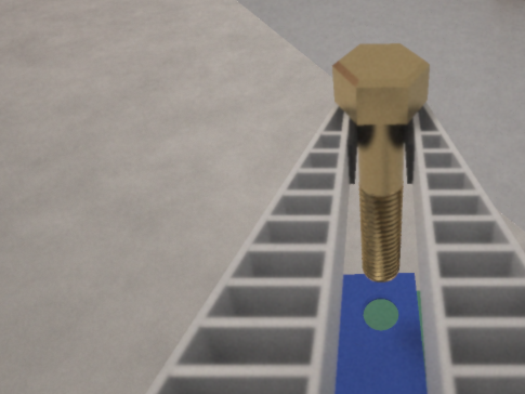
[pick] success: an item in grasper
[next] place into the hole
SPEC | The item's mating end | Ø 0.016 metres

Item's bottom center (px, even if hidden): (381, 267)
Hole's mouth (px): (381, 312)
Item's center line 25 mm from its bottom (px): (381, 226)
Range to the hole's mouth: 23.5 cm
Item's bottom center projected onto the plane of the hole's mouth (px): (381, 321)
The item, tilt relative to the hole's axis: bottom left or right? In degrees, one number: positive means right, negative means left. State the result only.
0.0
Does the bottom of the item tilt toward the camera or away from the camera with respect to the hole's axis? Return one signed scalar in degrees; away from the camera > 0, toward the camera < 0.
0.0
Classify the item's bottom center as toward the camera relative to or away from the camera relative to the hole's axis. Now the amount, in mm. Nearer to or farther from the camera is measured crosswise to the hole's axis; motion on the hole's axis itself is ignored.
Toward, 4.5 mm
